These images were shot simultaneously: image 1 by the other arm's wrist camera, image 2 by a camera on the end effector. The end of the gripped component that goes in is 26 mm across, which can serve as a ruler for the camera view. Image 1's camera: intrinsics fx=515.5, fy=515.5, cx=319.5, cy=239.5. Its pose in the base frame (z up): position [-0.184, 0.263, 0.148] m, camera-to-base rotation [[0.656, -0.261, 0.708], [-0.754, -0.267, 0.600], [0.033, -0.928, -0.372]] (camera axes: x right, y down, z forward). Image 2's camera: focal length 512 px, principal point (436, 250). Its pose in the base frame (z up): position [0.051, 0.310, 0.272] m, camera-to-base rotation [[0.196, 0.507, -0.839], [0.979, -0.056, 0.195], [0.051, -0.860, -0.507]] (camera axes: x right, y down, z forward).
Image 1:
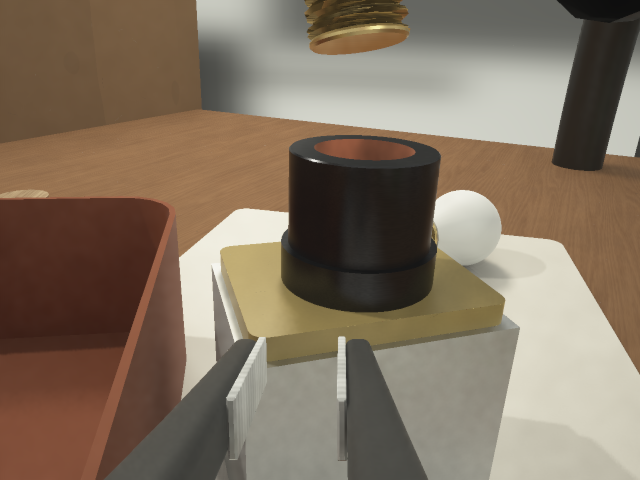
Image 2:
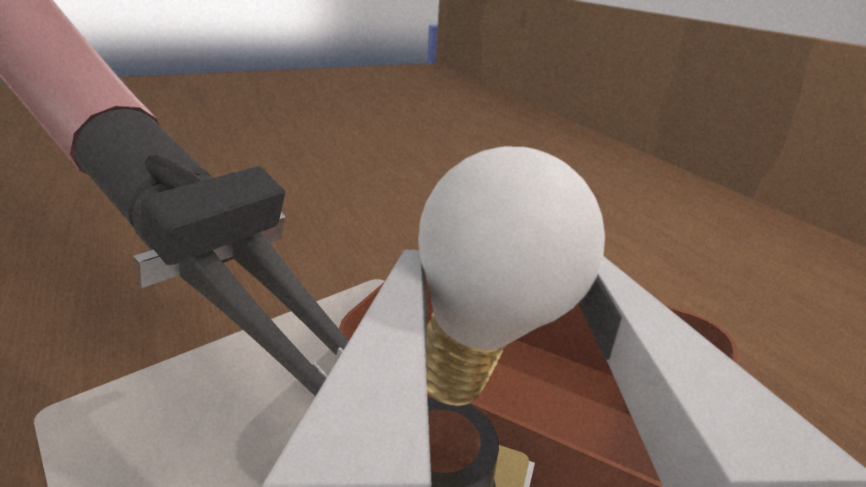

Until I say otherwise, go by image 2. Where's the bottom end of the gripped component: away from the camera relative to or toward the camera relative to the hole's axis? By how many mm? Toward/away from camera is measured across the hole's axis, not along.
4.0 mm away
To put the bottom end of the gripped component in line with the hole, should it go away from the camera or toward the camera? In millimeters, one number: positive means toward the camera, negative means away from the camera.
+4.0
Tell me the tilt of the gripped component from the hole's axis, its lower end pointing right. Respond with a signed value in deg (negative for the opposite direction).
-15
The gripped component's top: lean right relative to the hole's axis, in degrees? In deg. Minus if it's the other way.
+15
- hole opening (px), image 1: (364, 148)
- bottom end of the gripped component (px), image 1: (359, 44)
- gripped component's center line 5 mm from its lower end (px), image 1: (357, 23)
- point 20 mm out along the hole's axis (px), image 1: (369, 71)
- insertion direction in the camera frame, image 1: [-0.03, 0.93, 0.37]
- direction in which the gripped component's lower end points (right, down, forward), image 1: [0.12, 0.98, 0.17]
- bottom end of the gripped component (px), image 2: (446, 377)
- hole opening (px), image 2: (442, 439)
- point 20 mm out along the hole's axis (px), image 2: (445, 399)
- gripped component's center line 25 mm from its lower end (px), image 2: (471, 323)
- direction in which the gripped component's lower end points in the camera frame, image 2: [-0.30, 0.82, 0.49]
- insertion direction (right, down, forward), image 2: [-0.05, 0.86, 0.51]
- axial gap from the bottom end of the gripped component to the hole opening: 26.5 mm
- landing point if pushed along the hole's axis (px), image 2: (442, 430)
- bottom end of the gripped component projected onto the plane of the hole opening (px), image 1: (353, 150)
